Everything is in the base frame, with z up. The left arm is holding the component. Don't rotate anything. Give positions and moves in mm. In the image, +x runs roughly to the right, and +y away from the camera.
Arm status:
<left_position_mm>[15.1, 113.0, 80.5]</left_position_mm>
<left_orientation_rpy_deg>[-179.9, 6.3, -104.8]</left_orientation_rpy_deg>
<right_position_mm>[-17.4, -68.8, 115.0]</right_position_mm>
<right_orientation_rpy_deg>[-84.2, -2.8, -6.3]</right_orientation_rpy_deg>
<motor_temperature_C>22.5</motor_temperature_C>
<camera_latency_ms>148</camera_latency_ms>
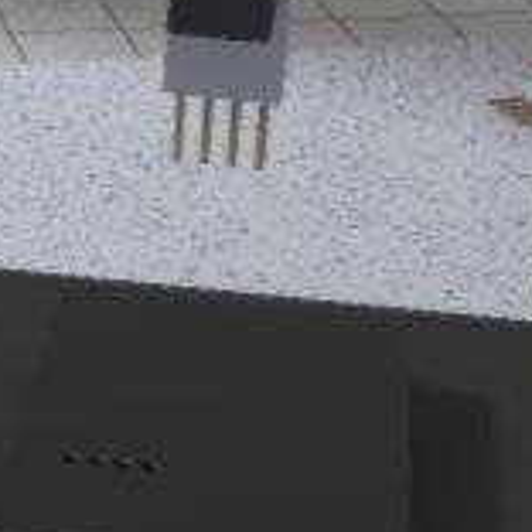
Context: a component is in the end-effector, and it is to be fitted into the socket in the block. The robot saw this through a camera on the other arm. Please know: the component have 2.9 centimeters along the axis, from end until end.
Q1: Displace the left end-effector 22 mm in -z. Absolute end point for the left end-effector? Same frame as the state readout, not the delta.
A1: [15.1, 113.0, 58.5]
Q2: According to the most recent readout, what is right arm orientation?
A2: [-84.2, -2.8, -6.3]
